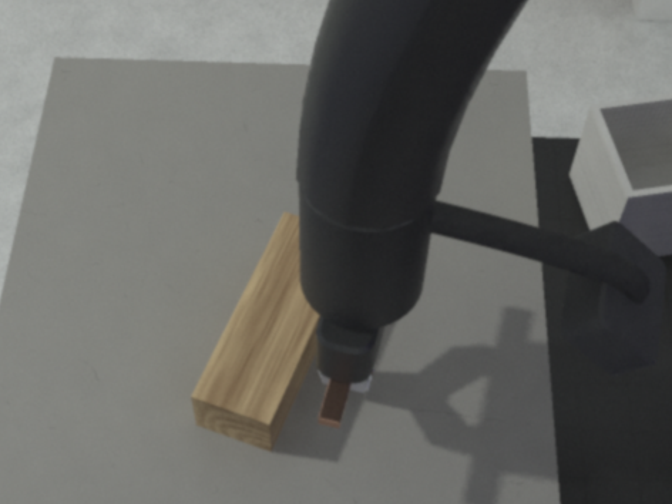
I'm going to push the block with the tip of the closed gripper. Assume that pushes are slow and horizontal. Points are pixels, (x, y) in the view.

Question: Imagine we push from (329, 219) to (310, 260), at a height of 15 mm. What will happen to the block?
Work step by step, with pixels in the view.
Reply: In the view, it goes mostly down.
The center of mass is at (278, 327).
The push's line passes through the center of mass.
Pushing down, through the center of mass, slides it with almost no turn.
Answer: It slides along with almost no turn.
